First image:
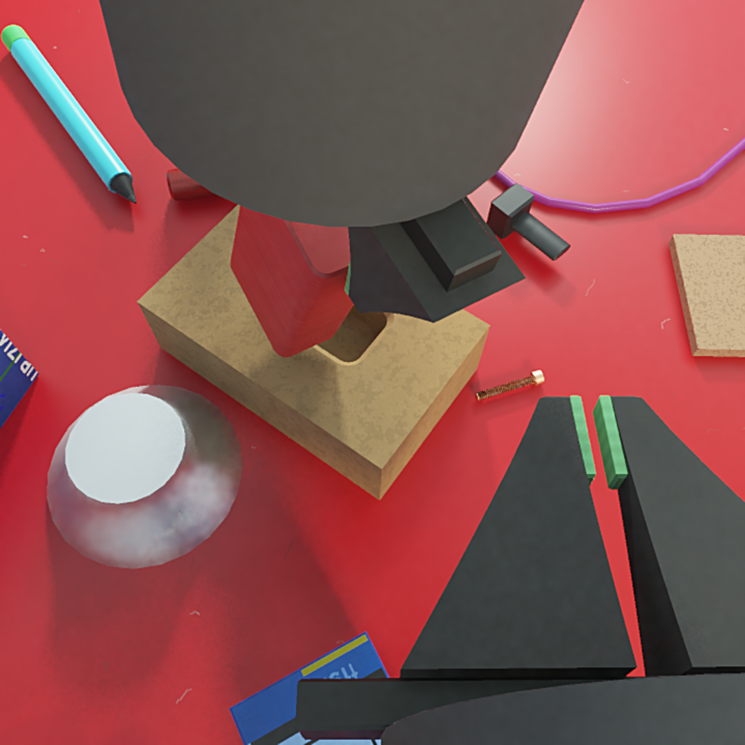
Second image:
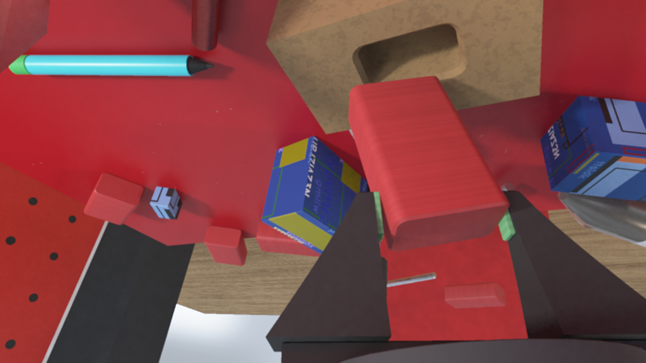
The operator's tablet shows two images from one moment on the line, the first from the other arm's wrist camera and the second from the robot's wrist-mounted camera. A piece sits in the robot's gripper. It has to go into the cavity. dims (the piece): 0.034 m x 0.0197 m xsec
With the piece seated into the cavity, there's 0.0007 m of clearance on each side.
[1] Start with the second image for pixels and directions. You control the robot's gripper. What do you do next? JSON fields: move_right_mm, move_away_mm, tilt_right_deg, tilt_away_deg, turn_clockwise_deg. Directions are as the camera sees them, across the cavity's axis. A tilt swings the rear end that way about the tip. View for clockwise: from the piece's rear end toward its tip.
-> {"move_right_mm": 6.0, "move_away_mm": -10.3, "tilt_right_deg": -17, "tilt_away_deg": 4, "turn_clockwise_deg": -23}
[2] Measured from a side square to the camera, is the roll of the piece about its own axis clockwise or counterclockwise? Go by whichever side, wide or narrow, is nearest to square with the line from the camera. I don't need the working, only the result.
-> Clockwise
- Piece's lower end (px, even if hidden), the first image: (282, 297)
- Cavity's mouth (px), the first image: (325, 309)
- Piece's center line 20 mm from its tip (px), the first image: (293, 269)
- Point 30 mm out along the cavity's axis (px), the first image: (320, 248)
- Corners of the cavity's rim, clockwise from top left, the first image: (300, 258), (393, 314), (351, 364), (257, 303)
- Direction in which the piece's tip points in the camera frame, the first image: [-0.26, 0.26, 0.93]
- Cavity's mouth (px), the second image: (408, 61)
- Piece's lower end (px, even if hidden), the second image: (391, 99)
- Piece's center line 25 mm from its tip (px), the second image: (412, 147)
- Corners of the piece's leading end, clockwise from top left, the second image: (351, 86), (437, 75), (427, 112), (349, 122)
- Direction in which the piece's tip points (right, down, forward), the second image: [-0.17, -0.78, 0.60]
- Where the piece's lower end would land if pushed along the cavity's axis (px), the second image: (392, 82)
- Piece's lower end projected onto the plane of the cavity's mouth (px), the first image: (285, 314)
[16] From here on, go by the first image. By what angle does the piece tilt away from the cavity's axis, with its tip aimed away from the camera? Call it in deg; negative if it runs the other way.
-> +13
